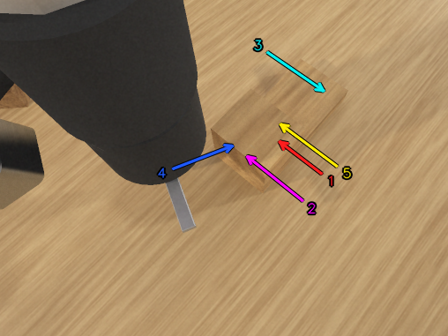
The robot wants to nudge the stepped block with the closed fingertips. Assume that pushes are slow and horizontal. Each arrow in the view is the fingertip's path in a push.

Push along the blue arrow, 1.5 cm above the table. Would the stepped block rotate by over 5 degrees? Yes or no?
No
